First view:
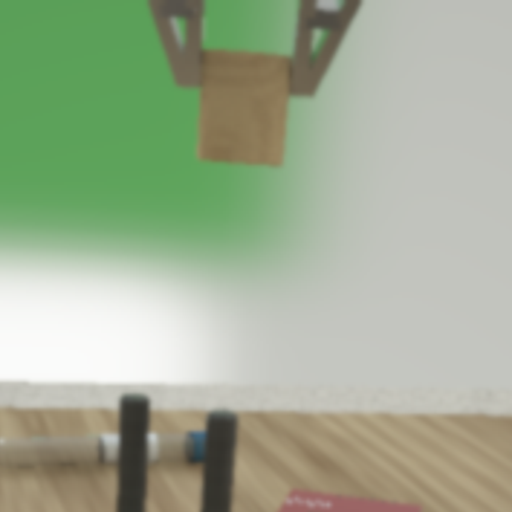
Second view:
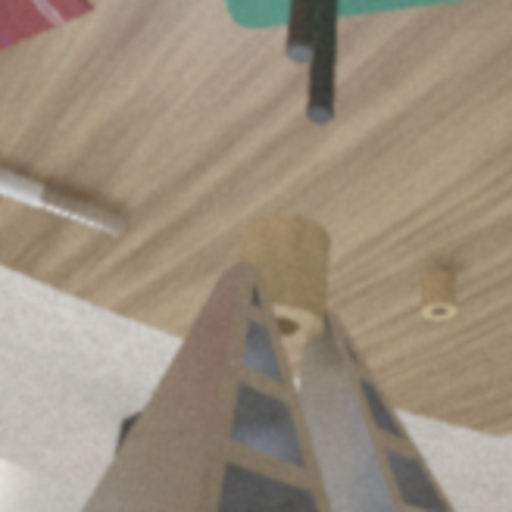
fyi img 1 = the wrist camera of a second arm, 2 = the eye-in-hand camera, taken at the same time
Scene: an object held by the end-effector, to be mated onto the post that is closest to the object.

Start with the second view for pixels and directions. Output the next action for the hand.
It's lined up and straight, so push it straight on.
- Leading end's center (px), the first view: [240, 162]
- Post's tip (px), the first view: [222, 412]
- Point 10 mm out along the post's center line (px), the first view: [226, 360]
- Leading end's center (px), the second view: [285, 237]
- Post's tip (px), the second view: [300, 54]
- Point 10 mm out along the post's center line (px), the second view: [297, 90]
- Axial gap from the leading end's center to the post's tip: 45 mm
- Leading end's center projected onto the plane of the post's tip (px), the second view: [302, 53]
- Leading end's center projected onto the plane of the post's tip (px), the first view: [222, 413]
